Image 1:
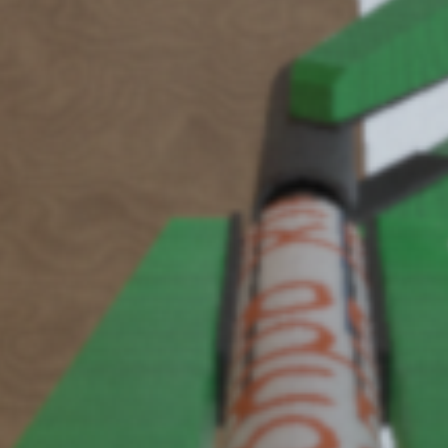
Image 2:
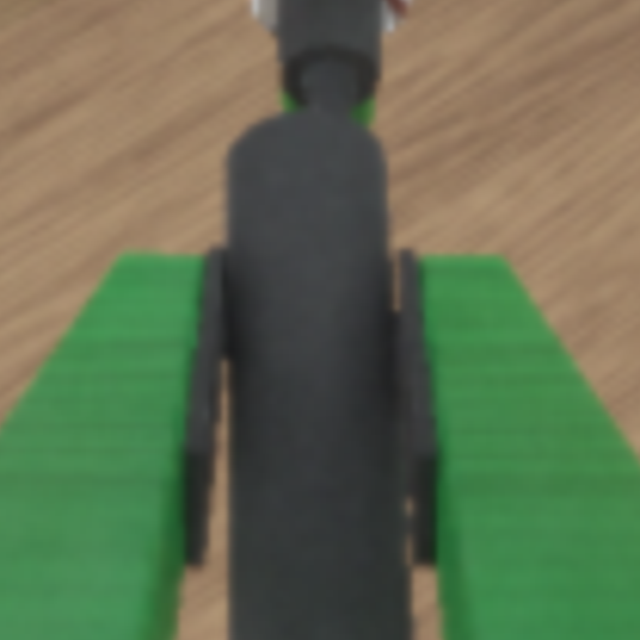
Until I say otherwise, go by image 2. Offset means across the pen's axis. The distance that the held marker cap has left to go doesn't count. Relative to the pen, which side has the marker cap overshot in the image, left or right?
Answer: Left
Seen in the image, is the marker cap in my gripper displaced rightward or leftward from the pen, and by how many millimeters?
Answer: Leftward, 1.8 mm
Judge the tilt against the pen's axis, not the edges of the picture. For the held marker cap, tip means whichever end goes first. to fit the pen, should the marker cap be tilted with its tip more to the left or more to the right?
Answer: right
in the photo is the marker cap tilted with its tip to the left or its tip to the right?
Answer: left
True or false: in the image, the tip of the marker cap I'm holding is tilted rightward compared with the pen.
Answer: False
